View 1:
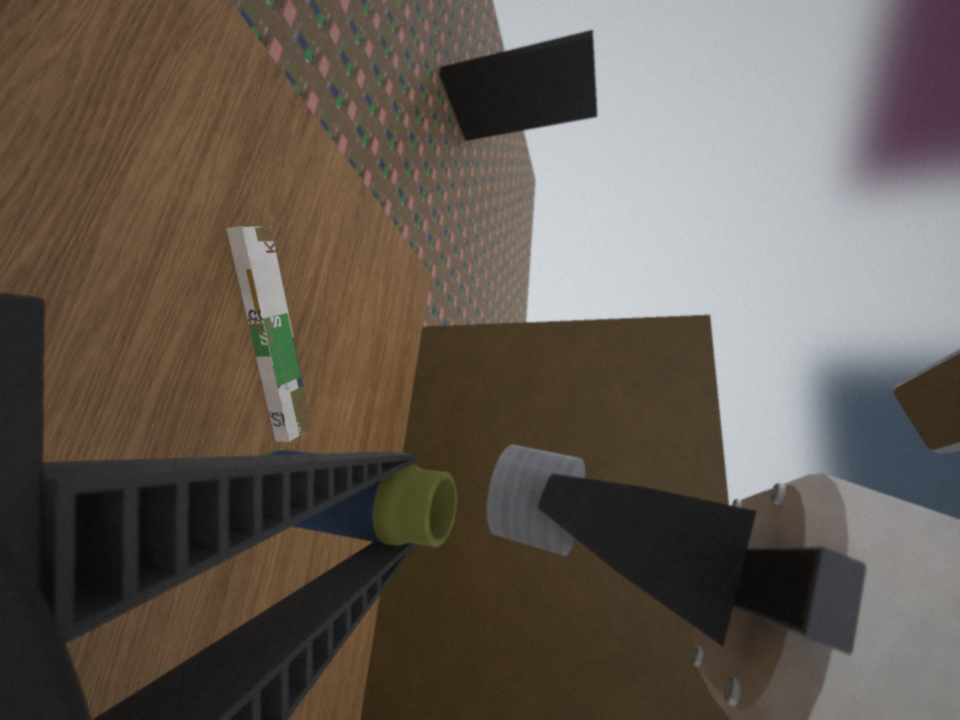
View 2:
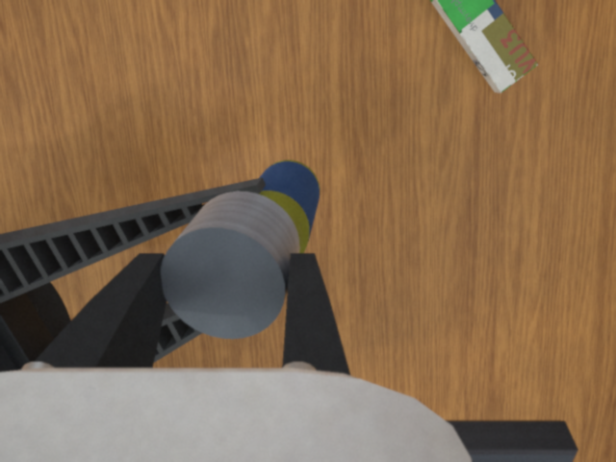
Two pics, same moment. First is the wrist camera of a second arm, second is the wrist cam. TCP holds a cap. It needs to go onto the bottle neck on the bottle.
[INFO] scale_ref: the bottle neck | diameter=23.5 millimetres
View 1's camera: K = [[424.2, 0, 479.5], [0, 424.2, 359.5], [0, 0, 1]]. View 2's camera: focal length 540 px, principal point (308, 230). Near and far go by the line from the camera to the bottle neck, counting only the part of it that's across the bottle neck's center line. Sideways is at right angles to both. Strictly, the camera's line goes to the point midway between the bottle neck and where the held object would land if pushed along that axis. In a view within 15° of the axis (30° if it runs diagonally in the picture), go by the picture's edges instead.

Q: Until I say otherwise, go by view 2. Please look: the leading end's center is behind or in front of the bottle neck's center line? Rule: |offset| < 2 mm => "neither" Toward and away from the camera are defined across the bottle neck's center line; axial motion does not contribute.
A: in front
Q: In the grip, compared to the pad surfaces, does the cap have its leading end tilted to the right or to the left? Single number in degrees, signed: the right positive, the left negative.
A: 7.4
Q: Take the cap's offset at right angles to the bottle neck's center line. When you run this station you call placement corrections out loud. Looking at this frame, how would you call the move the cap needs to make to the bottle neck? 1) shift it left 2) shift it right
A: 2
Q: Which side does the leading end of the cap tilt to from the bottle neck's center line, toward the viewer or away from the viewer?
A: toward
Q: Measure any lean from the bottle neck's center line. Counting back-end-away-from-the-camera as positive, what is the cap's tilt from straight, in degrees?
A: 7.5 degrees
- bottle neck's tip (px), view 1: (443, 508)
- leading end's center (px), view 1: (505, 488)
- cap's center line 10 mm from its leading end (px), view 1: (534, 496)
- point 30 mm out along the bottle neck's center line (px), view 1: (532, 521)
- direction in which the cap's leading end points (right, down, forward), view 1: [-0.89, -0.10, 0.44]
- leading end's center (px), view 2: (245, 242)
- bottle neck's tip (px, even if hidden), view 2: (260, 248)
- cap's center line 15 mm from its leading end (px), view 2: (230, 270)
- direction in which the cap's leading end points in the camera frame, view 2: [0.13, -0.41, 0.90]
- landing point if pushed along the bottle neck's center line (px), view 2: (258, 220)
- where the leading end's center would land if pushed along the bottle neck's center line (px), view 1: (447, 481)
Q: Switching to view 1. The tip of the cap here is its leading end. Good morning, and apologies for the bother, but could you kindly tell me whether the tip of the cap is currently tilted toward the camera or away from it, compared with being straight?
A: Away
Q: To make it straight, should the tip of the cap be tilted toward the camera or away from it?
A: The tip should be tilted 3.3° toward the camera.
